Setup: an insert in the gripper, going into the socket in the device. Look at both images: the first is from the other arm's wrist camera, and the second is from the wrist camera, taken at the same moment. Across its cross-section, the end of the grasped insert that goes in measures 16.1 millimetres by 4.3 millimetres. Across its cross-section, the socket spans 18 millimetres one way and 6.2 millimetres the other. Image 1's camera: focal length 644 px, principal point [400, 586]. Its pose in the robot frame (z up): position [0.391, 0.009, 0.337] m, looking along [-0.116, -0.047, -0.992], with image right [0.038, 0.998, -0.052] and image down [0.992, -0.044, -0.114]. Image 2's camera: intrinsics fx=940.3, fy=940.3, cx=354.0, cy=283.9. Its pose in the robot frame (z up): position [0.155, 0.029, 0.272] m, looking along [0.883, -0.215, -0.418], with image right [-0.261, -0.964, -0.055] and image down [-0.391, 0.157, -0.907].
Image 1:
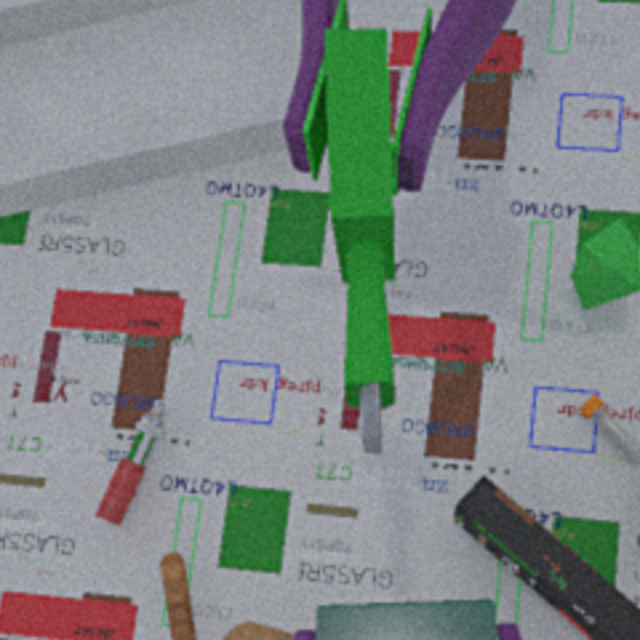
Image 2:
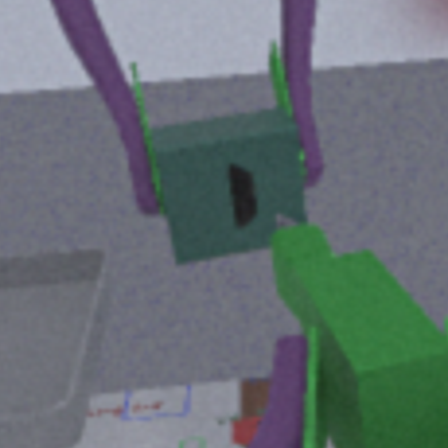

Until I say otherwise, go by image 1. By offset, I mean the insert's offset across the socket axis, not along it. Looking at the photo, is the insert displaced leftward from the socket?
Yes
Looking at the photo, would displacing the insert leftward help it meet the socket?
No
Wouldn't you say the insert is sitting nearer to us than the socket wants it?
Yes
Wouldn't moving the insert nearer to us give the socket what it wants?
No
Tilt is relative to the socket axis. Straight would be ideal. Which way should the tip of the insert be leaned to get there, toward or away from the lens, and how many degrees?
Toward the lens, 8.3°
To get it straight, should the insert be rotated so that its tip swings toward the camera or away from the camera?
Toward the camera
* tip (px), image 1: [372, 446]
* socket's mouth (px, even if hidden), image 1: [396, 614]
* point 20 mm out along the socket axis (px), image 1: [393, 528]
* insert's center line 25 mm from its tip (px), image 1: [368, 339]
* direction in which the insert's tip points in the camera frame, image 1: [0.04, 1.00, -0.06]
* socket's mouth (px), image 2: [243, 195]
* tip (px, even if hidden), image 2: [289, 246]
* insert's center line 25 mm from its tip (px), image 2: [314, 285]
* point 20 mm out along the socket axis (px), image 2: [257, 229]
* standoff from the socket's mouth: 38.4 mm
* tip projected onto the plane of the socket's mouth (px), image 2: [258, 179]
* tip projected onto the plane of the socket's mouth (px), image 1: [376, 612]
